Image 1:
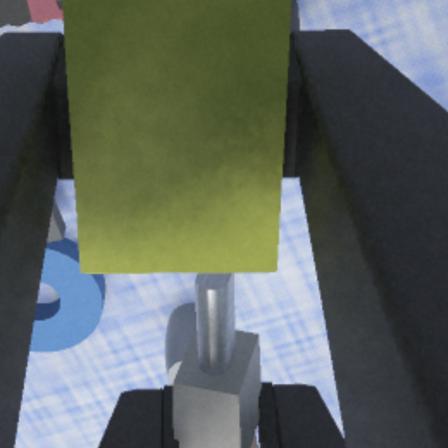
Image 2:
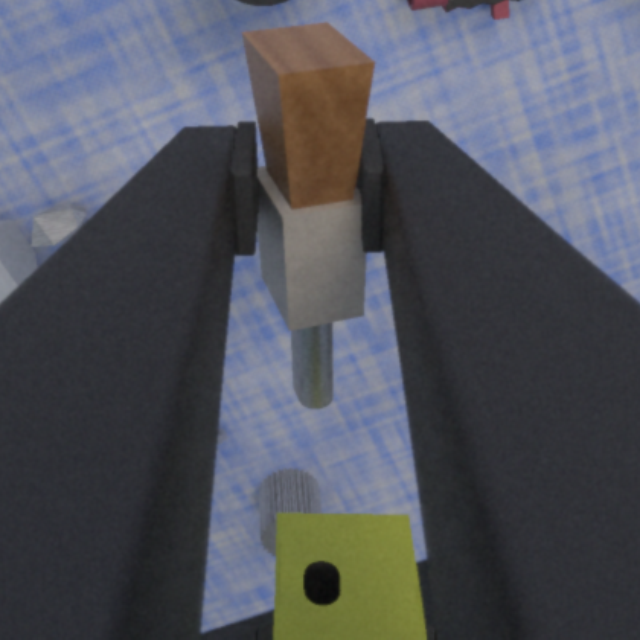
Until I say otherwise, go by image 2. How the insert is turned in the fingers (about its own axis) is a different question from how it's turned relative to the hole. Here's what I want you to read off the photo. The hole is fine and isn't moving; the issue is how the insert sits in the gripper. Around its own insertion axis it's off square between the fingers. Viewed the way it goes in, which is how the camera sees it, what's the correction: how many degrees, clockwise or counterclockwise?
17 degrees clockwise

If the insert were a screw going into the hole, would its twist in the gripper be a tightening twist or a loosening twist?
It would be a loosening twist of 17 degrees.

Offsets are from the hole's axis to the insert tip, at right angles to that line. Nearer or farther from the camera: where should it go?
nearer

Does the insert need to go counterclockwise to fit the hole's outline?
No

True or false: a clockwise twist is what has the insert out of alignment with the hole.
False

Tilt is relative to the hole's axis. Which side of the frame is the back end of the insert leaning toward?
Left

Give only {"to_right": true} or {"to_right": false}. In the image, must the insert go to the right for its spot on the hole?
{"to_right": true}
